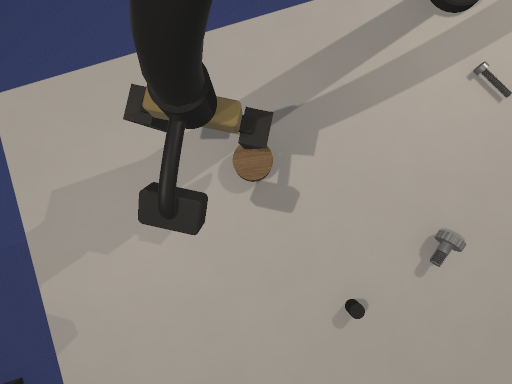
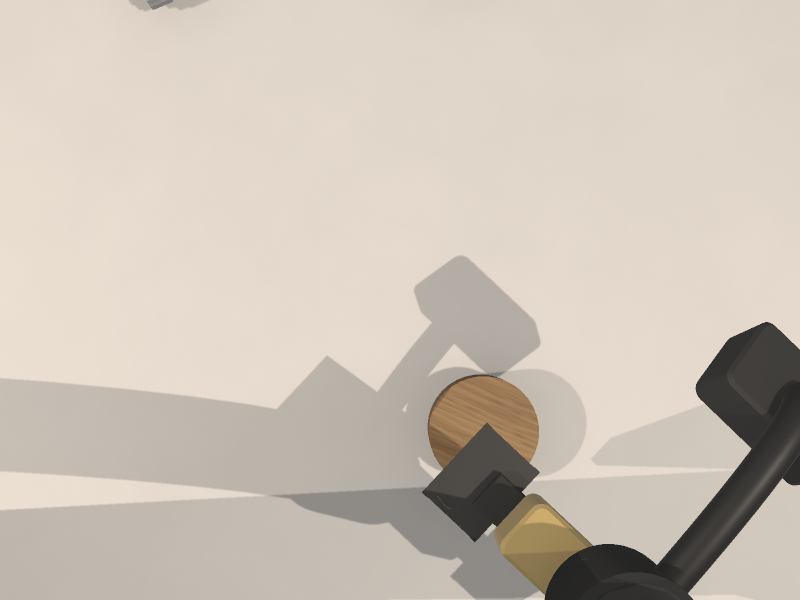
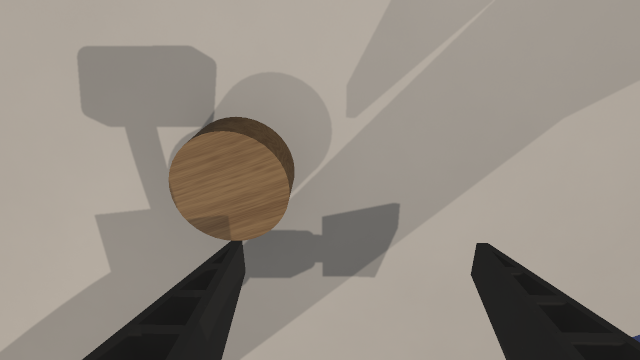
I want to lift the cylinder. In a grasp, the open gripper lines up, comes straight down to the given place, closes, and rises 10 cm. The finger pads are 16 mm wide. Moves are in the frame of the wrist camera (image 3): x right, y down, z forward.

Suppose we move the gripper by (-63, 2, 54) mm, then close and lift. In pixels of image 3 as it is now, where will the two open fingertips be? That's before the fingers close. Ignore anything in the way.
(151, 239) and (320, 241)

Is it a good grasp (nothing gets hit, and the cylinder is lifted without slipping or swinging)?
No.

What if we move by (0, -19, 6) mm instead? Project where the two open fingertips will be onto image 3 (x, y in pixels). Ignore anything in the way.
(246, 209) and (468, 211)

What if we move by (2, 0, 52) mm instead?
(266, 237) and (438, 239)

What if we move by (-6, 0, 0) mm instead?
(228, 256) and (457, 259)

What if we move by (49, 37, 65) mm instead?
(348, 296) and (512, 299)
